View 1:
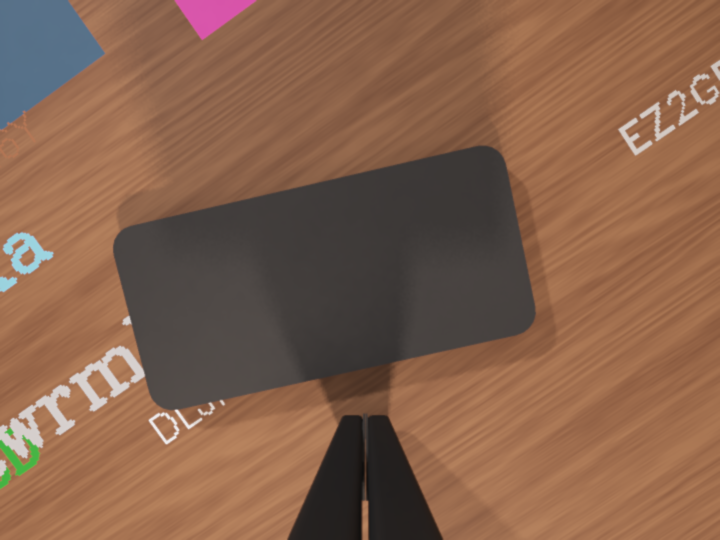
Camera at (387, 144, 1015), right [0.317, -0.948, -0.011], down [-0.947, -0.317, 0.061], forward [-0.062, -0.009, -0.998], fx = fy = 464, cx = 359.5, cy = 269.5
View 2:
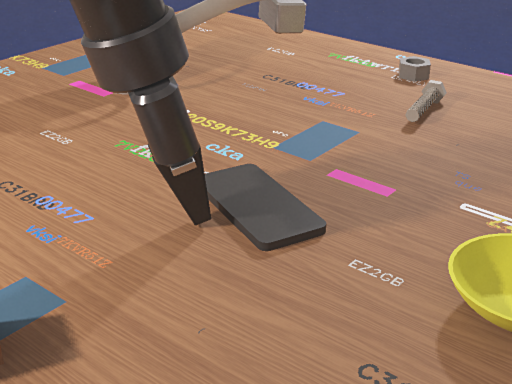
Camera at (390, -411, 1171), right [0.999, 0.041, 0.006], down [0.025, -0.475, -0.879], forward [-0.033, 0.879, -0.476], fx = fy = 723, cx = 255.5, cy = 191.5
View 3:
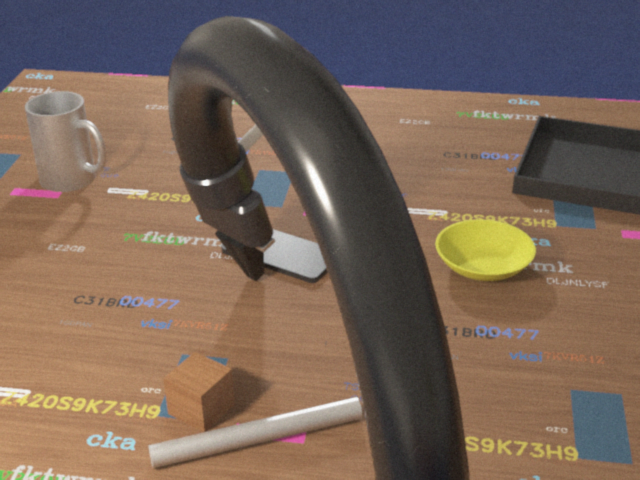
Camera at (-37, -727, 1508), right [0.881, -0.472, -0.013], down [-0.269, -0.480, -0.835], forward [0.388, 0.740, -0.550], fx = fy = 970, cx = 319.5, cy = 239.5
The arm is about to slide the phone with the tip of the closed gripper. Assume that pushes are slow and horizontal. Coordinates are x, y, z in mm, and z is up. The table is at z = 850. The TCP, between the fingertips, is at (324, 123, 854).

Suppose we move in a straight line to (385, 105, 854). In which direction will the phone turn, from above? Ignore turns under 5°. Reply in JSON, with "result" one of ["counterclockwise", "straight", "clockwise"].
{"result": "counterclockwise"}
